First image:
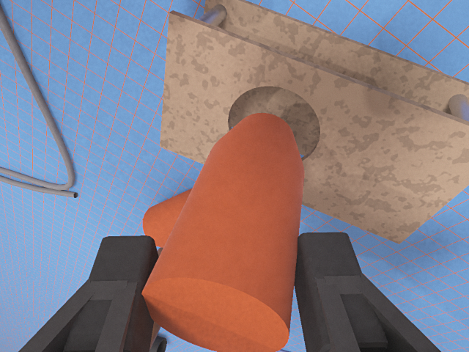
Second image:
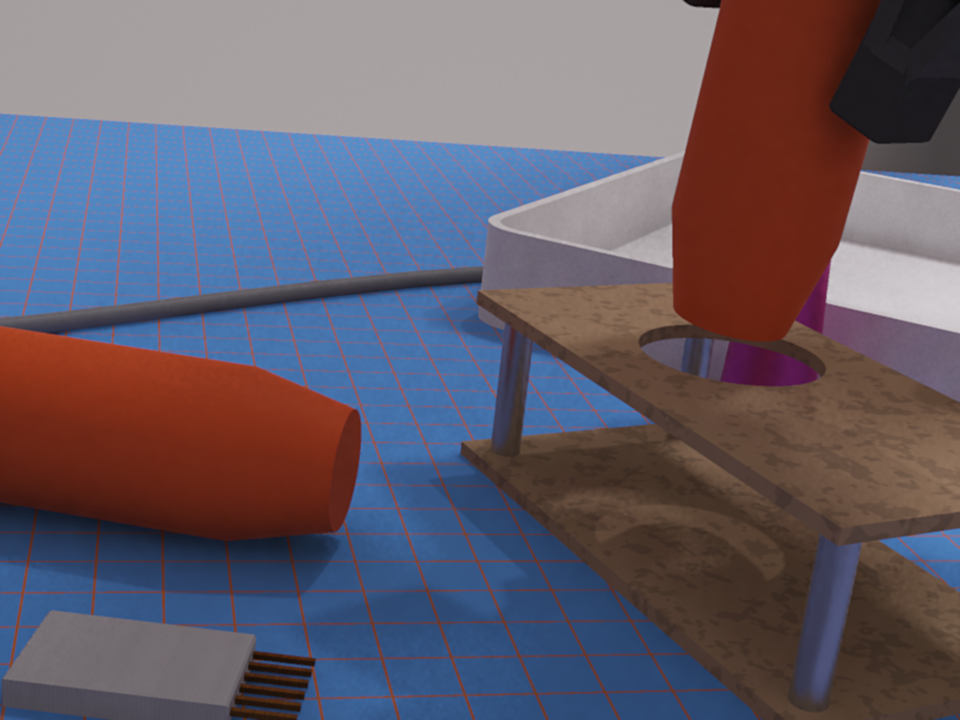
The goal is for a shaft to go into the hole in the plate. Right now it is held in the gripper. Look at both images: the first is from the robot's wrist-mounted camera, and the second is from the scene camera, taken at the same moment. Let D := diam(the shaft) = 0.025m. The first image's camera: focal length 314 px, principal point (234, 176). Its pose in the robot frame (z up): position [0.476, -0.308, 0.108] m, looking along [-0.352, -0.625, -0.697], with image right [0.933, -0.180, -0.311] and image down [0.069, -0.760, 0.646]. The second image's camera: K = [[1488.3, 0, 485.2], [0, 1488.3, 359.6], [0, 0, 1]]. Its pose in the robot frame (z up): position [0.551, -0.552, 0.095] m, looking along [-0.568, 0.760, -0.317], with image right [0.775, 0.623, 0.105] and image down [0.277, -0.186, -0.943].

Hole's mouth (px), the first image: (272, 130)
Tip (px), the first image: (263, 139)
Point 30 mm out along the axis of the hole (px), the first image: (243, 199)
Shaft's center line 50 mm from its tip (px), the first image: (219, 297)
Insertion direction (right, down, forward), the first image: [0.31, -0.65, 0.70]
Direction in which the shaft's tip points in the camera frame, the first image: [0.22, -0.64, 0.74]
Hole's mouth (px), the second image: (731, 353)
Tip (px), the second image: (729, 318)
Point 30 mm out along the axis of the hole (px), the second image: (764, 157)
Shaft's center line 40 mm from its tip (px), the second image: (799, 55)
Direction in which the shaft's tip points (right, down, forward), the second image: [-0.19, 0.92, 0.36]
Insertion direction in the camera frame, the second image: [-0.10, 0.94, 0.32]
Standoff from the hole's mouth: 5.2 mm
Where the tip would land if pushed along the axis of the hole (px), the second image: (724, 351)
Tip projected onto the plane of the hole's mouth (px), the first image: (268, 129)
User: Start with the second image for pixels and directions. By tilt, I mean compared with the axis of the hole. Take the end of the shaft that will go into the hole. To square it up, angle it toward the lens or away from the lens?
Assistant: Toward the lens
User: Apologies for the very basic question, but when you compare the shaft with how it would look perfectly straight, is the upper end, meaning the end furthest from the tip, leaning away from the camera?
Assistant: No
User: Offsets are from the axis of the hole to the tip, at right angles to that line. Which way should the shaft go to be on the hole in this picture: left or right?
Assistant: right
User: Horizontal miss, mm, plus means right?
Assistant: -1.1 mm
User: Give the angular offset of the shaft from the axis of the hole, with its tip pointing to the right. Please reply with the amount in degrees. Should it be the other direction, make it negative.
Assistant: -5
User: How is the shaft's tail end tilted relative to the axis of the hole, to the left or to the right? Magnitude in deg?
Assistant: Right, 5 degrees
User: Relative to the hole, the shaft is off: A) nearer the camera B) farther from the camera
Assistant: B
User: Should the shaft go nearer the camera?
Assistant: Yes
